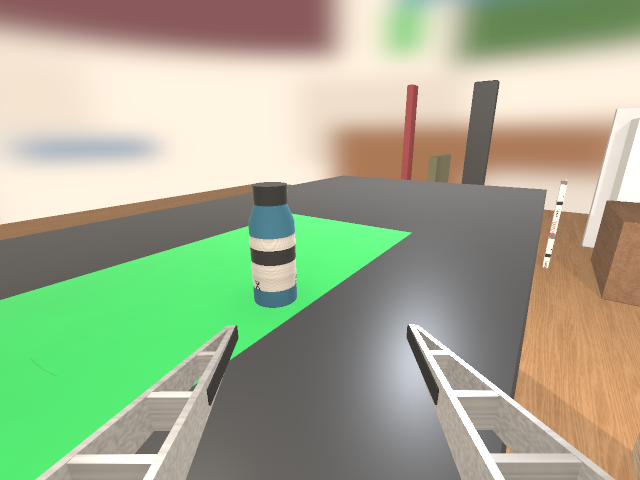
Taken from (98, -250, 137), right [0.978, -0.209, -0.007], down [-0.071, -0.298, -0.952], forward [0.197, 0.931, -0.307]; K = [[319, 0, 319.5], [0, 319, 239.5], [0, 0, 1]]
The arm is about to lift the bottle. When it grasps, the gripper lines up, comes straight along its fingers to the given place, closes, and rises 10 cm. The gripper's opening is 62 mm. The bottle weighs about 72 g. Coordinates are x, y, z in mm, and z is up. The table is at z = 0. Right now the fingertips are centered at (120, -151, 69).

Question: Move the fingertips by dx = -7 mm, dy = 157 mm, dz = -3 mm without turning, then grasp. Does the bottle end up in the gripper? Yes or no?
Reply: Yes
